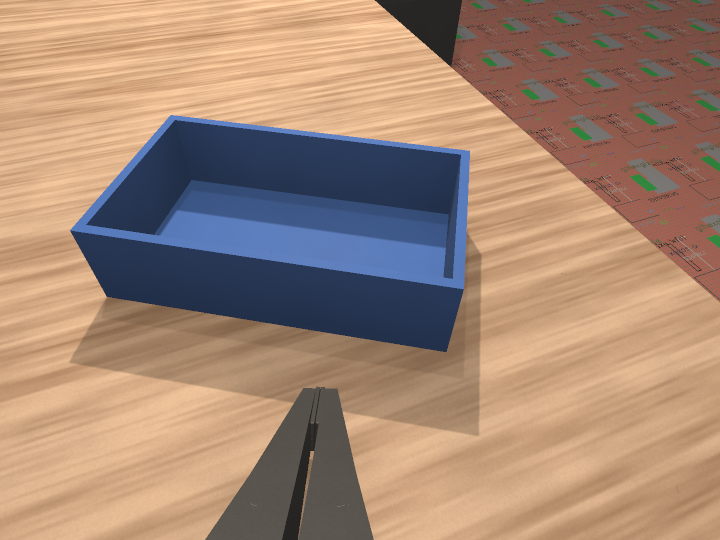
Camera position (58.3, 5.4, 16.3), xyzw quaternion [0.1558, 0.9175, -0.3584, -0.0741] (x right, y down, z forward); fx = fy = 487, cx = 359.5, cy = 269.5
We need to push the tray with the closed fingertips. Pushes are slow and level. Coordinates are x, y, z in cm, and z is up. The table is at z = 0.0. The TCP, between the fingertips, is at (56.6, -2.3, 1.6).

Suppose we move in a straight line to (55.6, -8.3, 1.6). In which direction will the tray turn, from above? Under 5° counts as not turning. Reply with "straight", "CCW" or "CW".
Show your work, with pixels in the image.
The push goes from (320, 399) to (300, 265).
In the image, it goes mostly up.
The center of mass is at (295, 230).
The push's line passes through the center of mass.
Pushing up, through the center of mass, slides it with almost no turn.
Answer: straight
